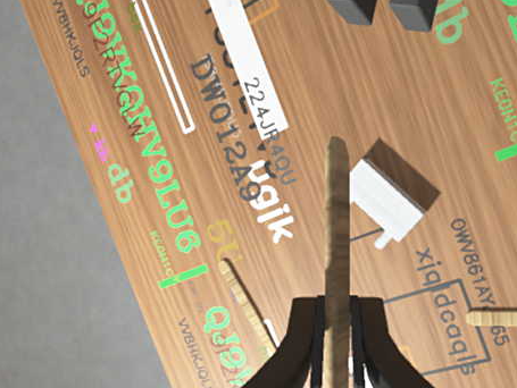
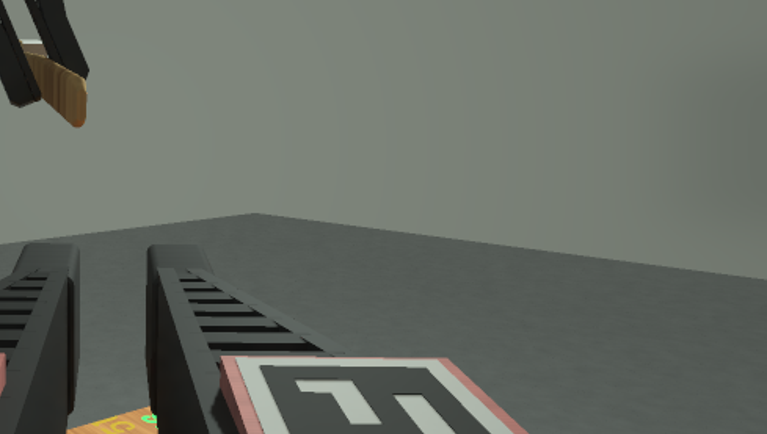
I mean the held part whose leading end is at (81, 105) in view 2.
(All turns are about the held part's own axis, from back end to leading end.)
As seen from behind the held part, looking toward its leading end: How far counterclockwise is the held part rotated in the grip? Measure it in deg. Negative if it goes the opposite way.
+21

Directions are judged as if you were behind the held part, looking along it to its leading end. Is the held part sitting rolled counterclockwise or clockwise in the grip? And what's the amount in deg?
counterclockwise, 21°

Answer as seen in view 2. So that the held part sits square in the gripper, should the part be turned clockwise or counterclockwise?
counterclockwise

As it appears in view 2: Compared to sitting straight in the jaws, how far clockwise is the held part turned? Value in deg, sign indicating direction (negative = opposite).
+21
